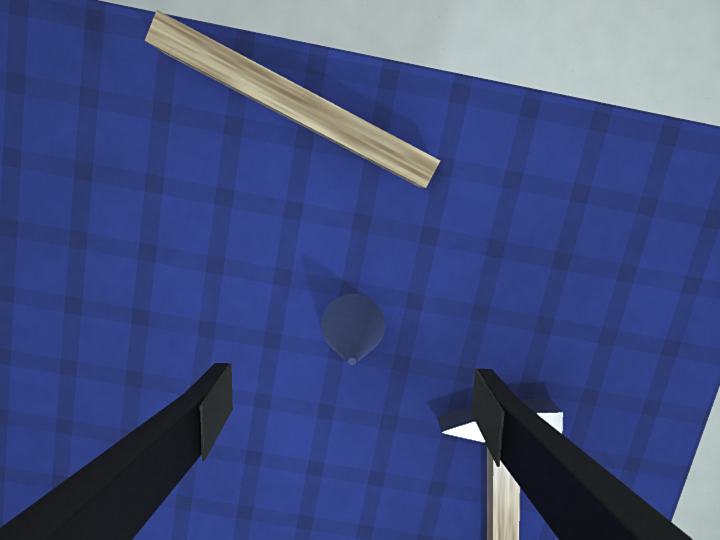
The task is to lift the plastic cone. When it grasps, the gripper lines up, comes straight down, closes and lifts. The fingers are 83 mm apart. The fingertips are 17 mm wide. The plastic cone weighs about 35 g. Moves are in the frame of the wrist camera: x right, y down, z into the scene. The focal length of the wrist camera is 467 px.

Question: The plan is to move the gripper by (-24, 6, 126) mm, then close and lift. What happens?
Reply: It's held firmly, and lifts cleanly.

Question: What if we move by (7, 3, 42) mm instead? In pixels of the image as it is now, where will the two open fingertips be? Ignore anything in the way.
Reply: (276, 370) and (466, 374)

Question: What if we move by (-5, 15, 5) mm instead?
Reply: (221, 424) and (455, 429)
